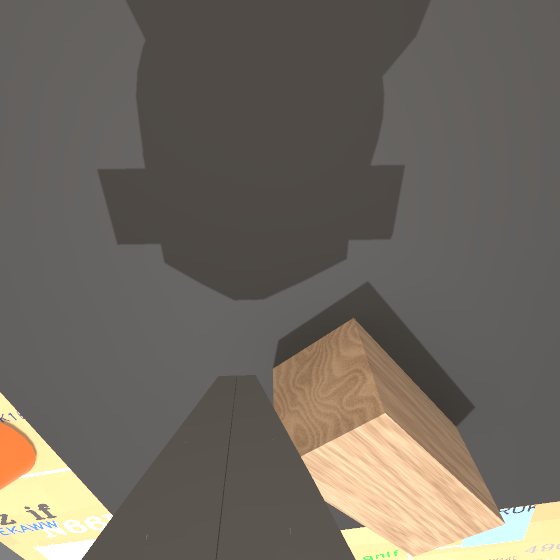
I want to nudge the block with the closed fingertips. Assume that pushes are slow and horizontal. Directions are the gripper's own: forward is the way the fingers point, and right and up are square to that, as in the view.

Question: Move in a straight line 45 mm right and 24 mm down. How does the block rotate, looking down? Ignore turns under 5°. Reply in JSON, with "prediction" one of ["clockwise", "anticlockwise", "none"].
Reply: {"prediction": "clockwise"}

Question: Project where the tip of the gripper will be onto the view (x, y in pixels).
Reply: (377, 434)

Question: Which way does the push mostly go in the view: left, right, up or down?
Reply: right

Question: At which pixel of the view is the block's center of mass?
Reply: (385, 443)
